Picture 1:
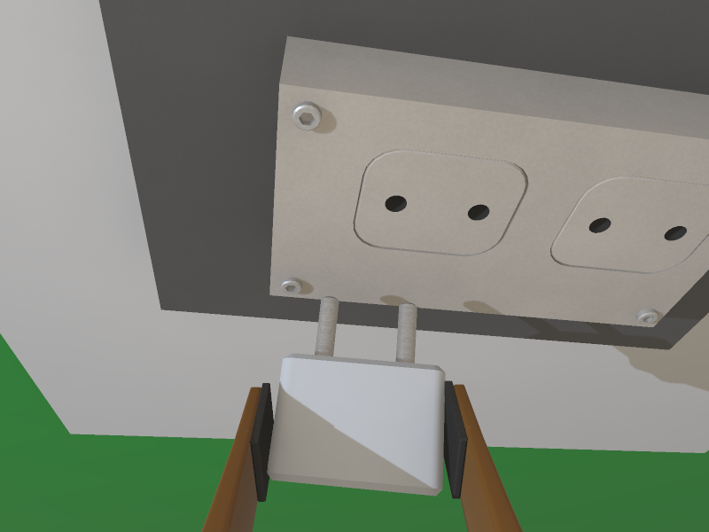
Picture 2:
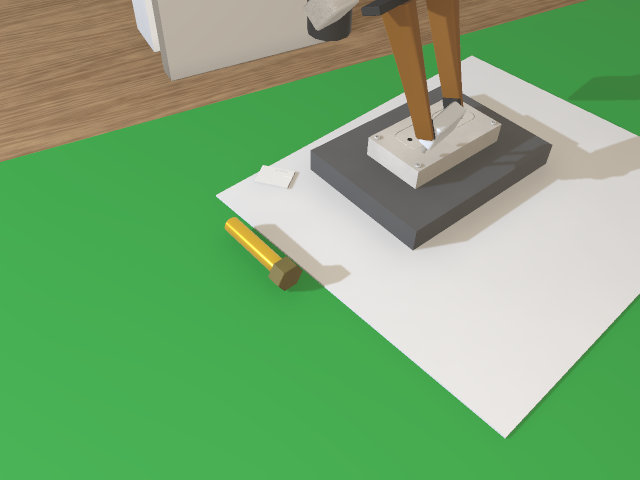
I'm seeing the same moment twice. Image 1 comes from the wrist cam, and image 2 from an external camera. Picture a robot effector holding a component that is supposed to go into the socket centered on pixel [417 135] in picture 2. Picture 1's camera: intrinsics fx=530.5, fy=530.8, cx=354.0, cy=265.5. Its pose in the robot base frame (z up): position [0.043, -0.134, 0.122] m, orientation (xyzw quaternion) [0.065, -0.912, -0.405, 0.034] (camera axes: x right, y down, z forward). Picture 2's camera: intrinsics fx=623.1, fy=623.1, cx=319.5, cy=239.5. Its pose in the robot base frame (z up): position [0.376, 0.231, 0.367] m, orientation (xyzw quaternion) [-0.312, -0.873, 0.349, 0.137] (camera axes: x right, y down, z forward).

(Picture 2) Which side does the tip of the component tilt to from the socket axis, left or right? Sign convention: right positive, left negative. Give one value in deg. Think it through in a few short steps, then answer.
Tip at [429, 145]
30 mm back along its center line: [442, 124]
If it were straight, that would be at [435, 116]
The difference has a component of 9.0 px right
At about 1.24 px/mm, that's 9.0 / 1.24 = 7.3 mm
Its tail end leans asin(7.3 / 30) = 14° that way, so its tip points left
=> -14

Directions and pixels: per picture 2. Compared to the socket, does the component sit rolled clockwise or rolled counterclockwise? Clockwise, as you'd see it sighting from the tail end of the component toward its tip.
counterclockwise

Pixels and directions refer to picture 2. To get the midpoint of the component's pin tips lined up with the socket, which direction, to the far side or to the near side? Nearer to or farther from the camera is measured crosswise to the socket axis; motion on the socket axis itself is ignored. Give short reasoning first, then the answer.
Picture 2: tip at [429, 145], socket at [417, 135]
Picture 1: tip at [369, 301], socket at [437, 208]
Let g be the gap along the axis, d the offset away from picture 2's camera, and s the offset to the right in picture 2
s ≈ 12.0 mm
In picture 2 it looks -7.0 mm out along the axis: 0.81 g + 0.58 d - 0.01 s = -7.0
In picture 1 it looks -20.0 mm across the axis (right is positive): 0.96 d + 0.27 s = -20.0
Solving: g = 8.8 mm, d = -24.2 mm
=> far side

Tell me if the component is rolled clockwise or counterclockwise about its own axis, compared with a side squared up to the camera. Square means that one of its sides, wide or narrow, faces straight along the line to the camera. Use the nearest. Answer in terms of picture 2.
clockwise

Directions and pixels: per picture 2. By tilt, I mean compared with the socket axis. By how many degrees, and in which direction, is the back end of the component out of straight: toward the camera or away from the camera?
15°, toward the camera

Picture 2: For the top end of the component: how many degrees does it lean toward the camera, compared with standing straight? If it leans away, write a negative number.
+15°
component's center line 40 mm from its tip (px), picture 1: [354, 478]
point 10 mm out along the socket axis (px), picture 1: [443, 240]
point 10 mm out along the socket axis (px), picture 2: [418, 126]
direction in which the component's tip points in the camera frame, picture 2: [-0.20, 0.44, 0.88]
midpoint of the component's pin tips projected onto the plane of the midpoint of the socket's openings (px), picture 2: [428, 153]
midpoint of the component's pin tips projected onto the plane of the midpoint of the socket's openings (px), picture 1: [368, 274]

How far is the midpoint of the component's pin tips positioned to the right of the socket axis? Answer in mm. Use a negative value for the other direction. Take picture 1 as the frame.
-17.9

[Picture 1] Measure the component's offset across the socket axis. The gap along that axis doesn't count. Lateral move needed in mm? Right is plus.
17.9 mm
